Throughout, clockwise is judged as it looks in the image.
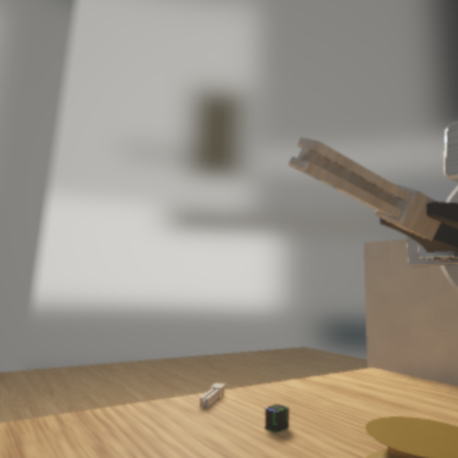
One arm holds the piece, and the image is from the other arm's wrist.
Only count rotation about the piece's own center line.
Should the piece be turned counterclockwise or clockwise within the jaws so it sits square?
Counterclockwise
